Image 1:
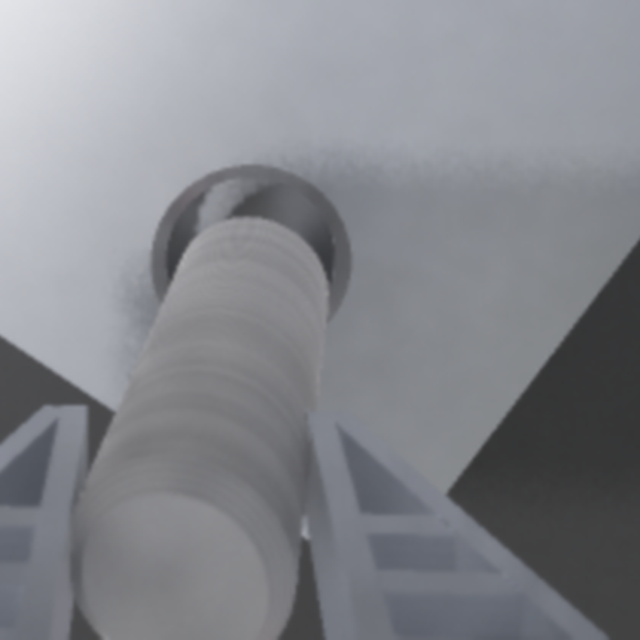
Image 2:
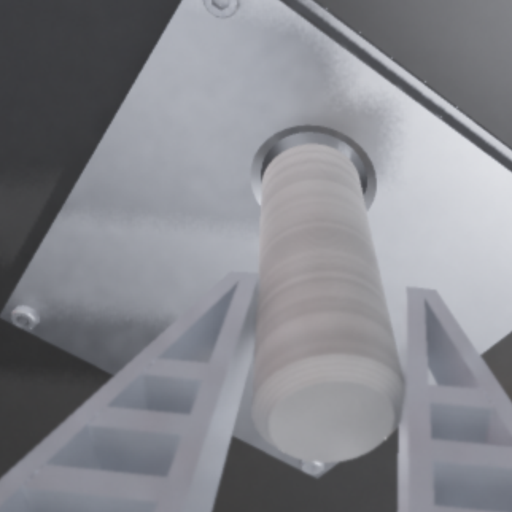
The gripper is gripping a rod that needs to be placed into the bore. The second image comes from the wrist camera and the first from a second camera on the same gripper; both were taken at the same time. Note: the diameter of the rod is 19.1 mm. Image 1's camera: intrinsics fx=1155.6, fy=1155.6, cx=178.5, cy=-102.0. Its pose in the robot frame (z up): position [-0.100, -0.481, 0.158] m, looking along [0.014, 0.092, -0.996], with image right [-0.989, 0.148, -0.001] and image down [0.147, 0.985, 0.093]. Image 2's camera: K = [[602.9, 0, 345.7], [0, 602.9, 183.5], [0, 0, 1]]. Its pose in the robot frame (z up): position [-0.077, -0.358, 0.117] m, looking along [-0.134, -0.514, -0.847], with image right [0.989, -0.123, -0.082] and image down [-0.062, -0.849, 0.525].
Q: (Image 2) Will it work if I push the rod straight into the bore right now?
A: No. Swing the rod's back end 10° left and 3° farther from the camera, pivoting on its tip. Move the rod 2 mm farther from the camera. Then guide it straight in.

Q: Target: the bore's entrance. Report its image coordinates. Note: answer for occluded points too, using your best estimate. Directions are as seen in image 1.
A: [251, 262]

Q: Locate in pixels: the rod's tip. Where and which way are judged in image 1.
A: [253, 284]

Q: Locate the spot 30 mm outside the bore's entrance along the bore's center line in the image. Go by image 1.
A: [269, 380]

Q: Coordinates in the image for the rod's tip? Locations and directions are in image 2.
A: [310, 182]

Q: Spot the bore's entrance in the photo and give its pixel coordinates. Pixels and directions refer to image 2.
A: [313, 182]

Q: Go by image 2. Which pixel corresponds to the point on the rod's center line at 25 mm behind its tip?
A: [317, 261]

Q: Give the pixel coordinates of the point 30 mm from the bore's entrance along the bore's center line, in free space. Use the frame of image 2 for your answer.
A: [289, 279]

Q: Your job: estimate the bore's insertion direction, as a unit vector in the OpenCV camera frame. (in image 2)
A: [0.08, -0.53, 0.85]

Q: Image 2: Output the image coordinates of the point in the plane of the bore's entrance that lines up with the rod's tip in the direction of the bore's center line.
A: [312, 175]

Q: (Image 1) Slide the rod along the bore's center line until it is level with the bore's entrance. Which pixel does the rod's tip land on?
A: [252, 275]
